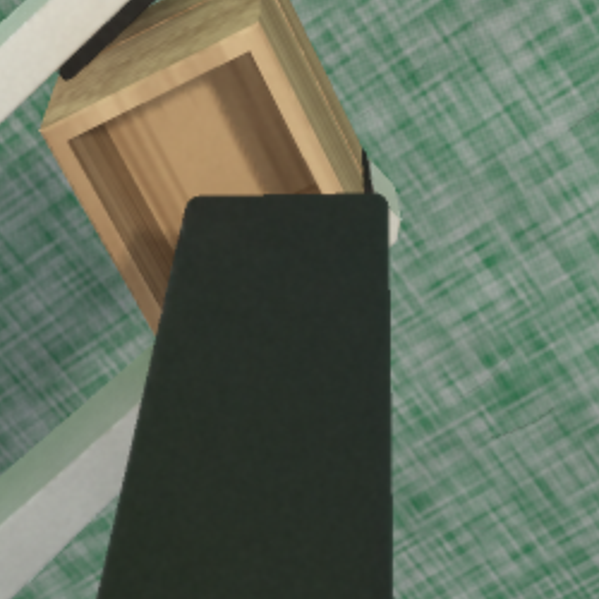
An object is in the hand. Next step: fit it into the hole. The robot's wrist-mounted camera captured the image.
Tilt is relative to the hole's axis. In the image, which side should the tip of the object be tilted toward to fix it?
Left

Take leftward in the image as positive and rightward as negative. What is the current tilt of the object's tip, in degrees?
-2°

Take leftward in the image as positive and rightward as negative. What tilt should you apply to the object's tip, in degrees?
2°

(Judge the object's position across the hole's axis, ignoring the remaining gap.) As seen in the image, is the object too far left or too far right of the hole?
Too far right

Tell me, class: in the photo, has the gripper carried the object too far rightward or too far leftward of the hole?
It has carried it too far rightward.

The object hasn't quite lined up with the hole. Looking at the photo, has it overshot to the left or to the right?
It has overshot to the right.

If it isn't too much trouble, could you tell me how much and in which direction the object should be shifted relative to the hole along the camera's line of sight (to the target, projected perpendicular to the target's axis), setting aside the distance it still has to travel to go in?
2.7 mm toward the camera

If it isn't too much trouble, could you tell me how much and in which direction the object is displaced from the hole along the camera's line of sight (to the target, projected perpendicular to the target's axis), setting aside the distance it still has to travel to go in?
2.7 mm away from the camera

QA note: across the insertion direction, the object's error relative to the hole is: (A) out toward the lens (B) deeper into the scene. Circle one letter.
B

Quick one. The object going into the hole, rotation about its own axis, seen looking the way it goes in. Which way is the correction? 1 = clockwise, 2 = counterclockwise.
2

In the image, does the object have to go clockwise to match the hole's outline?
No.
